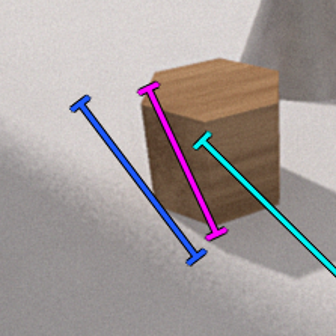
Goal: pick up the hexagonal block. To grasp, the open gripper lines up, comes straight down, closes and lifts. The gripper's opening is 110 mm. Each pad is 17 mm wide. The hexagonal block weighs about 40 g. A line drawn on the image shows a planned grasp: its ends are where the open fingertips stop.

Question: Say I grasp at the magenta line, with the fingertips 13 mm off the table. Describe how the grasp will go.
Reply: It's held firmly, and lifts cleanly.
